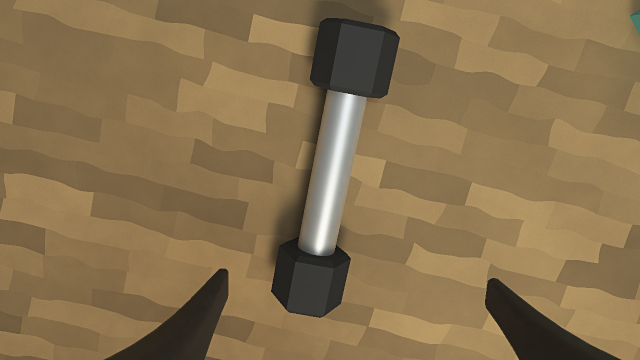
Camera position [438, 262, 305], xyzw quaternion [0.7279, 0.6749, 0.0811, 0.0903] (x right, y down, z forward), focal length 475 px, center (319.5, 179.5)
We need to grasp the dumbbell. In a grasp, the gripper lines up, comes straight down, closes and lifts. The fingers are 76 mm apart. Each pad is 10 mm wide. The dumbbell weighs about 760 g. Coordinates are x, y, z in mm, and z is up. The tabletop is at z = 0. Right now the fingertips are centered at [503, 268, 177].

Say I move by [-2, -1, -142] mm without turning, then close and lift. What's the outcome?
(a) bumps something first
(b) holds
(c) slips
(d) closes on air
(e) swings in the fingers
d
